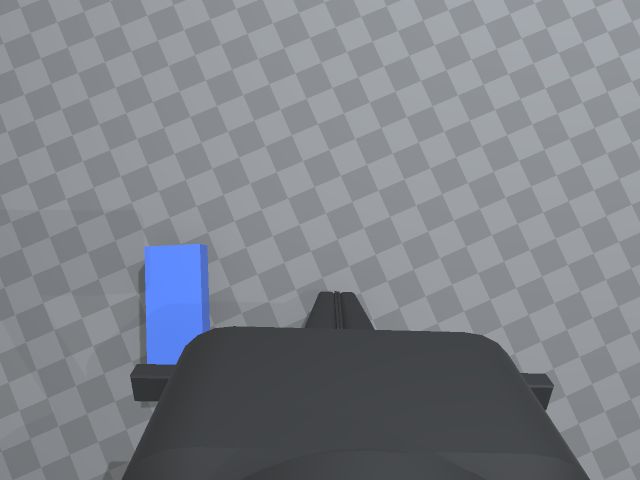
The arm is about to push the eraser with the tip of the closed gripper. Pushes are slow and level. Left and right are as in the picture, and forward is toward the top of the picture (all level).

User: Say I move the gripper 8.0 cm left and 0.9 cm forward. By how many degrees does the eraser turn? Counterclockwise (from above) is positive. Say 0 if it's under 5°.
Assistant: 50

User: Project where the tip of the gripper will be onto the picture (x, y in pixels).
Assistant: (136, 281)

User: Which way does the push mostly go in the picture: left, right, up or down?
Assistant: left

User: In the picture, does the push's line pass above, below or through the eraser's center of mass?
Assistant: Above it

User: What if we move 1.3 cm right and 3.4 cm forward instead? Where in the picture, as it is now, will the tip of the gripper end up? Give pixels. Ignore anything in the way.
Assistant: (367, 219)

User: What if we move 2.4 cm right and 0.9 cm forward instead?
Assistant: (394, 280)
